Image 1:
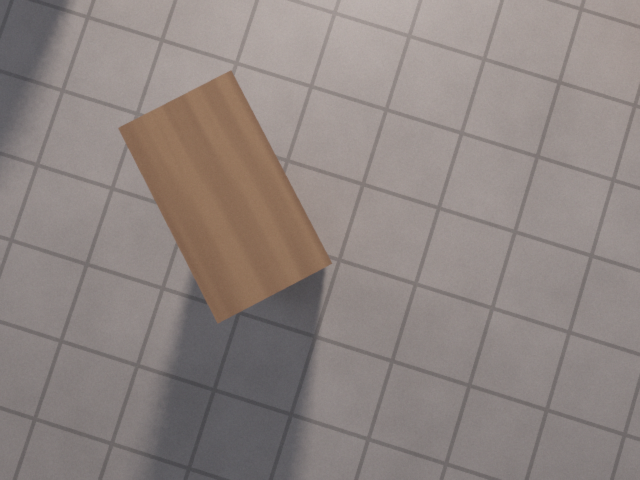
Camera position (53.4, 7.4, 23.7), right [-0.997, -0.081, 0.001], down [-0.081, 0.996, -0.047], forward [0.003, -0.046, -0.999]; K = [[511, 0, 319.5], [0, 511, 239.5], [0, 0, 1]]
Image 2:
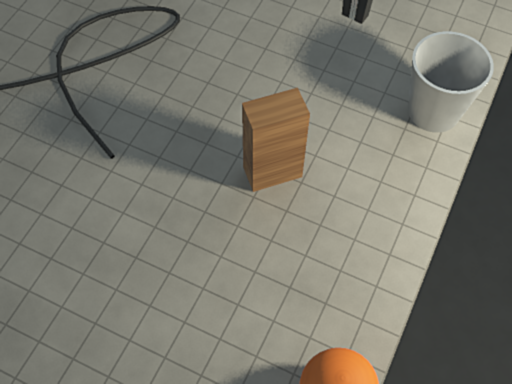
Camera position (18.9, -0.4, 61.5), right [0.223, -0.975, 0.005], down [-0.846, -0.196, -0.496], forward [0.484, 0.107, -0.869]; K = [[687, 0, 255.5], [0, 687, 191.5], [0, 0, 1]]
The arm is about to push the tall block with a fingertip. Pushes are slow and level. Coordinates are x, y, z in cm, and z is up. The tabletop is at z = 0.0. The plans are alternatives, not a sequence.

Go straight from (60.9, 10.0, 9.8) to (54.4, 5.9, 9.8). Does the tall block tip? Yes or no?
Yes

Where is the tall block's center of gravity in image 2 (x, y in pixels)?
(274, 142)

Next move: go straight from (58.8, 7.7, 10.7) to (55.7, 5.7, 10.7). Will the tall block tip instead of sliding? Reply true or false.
true

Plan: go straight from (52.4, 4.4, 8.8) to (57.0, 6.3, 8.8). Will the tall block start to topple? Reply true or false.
true

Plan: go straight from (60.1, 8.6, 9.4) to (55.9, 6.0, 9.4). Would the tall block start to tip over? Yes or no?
Yes
